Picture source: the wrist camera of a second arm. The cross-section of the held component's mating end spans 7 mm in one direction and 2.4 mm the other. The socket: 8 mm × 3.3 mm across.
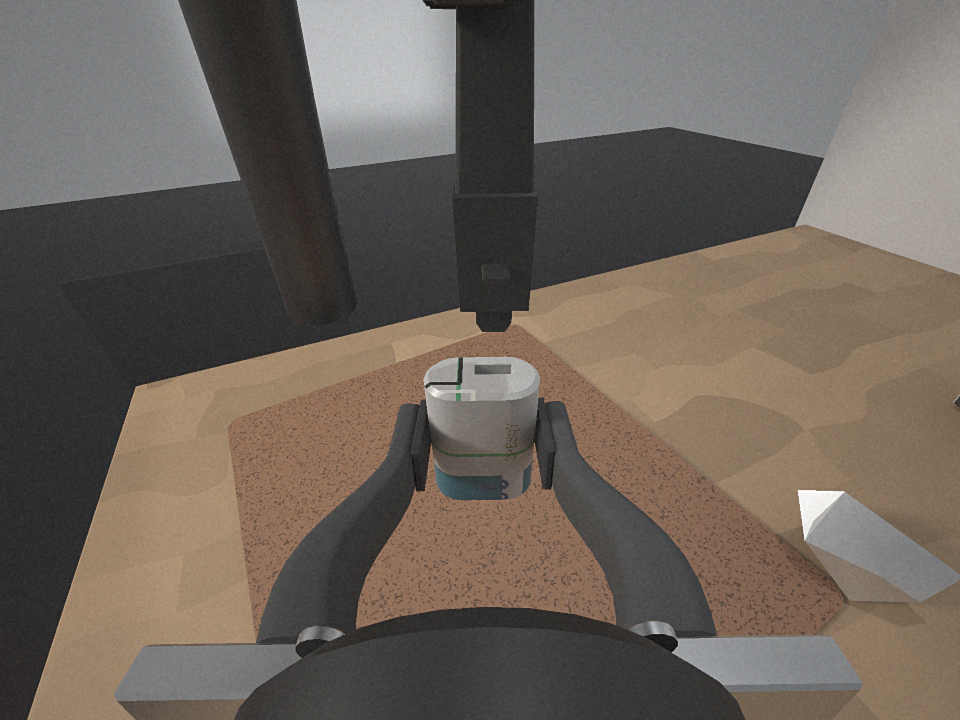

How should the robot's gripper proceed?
It's lined up and straight, so guide it straight in.
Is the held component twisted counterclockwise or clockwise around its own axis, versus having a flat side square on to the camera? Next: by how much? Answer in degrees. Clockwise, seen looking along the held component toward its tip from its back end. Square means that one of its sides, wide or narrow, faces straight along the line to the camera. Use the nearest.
Counterclockwise, 2°
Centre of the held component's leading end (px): (493, 329)
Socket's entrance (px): (493, 368)
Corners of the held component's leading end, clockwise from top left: (482, 328), (504, 327), (505, 331), (482, 332)
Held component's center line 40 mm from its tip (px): (494, 99)
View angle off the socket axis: 52°
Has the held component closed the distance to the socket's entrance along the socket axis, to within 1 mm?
No
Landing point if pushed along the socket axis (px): (493, 368)
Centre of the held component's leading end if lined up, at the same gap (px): (493, 329)
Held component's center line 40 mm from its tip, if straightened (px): (494, 99)
